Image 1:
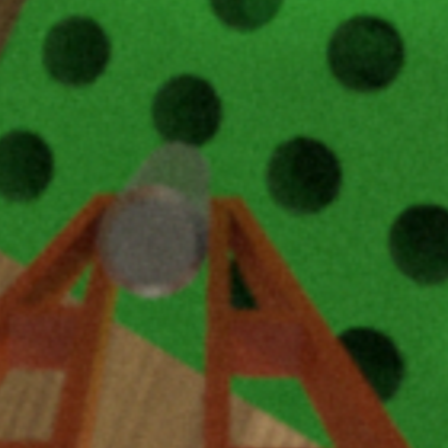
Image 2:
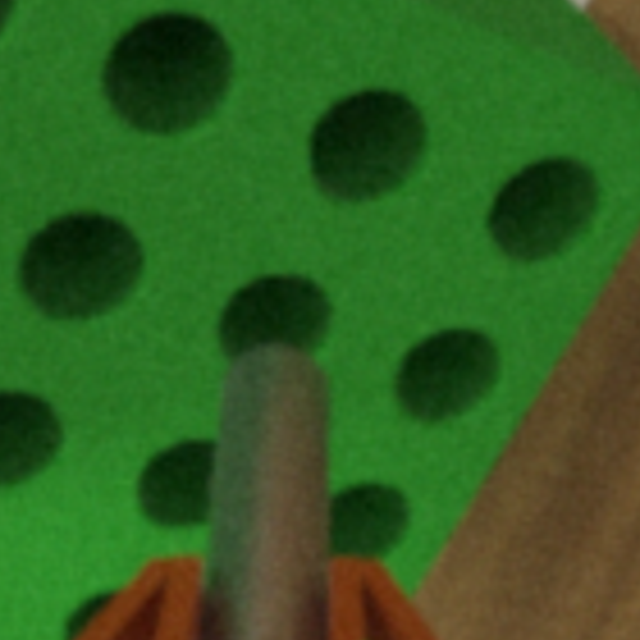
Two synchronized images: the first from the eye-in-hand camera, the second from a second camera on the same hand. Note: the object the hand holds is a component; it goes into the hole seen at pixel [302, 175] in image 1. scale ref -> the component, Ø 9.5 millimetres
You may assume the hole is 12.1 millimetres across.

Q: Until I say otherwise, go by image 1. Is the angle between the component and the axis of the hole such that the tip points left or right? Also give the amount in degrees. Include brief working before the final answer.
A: Tip at (176, 176)
50 mm back along its center line: (160, 220)
If it were straight, that would be at (36, 219)
The difference has a component of 119.1 px right
At about 9.51 px/mm, that's 119.1 / 9.51 = 12.5 mm
Its back end leans asin(12.5 / 50) = 14° that way, so its tip points left
Final answer: Left, 14°
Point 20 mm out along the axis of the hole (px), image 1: (275, 188)
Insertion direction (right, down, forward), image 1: [0.27, 0.05, 0.96]
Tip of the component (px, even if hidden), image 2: (276, 383)
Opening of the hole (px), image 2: (84, 270)
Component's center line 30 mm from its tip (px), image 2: (266, 615)
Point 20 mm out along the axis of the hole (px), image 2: (116, 386)
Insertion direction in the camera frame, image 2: [-0.27, -0.59, 0.77]
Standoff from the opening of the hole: 21.2 mm
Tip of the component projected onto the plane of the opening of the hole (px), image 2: (227, 263)
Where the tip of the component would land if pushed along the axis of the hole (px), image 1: (214, 165)
